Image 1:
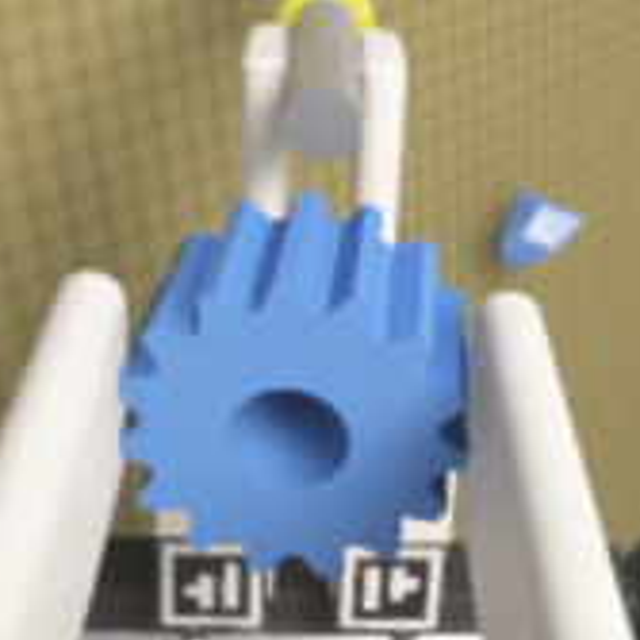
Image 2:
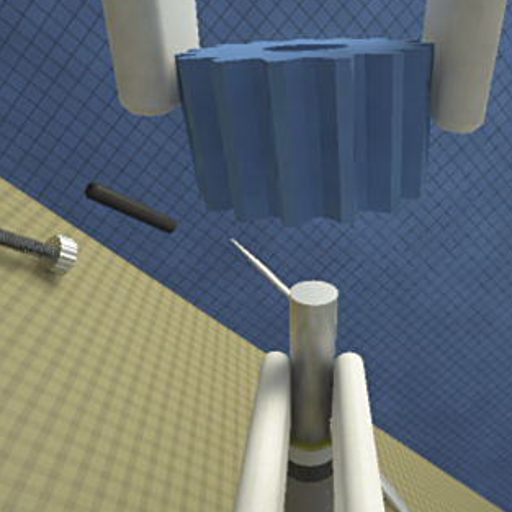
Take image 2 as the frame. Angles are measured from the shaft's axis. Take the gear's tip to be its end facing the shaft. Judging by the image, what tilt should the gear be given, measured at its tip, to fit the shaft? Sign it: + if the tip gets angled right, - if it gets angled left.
-5.1°
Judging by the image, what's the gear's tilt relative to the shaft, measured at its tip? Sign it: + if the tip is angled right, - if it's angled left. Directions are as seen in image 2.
5.1°
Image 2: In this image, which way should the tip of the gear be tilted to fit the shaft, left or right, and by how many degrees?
Left, 5.1 degrees
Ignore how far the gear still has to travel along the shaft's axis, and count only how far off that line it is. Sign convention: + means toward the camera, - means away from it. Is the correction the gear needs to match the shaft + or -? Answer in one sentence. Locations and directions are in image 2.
The correction is -.
